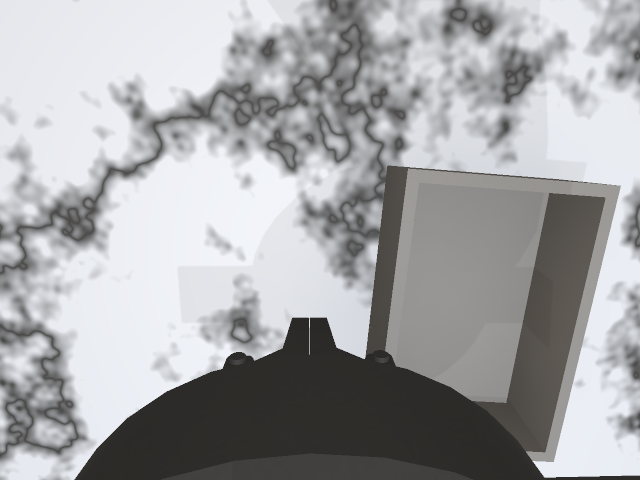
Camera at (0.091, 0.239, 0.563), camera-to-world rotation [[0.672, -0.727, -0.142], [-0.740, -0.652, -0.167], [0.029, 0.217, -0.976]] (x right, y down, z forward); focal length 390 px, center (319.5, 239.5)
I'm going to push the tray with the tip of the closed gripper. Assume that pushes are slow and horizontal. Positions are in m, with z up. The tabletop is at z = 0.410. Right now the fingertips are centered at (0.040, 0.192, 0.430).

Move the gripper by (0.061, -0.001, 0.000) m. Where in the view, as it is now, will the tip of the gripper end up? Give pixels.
(427, 225)

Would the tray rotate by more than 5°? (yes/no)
yes

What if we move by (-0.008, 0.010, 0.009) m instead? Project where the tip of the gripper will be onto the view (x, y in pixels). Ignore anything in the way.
(274, 354)

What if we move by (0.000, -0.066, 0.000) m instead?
(432, 444)
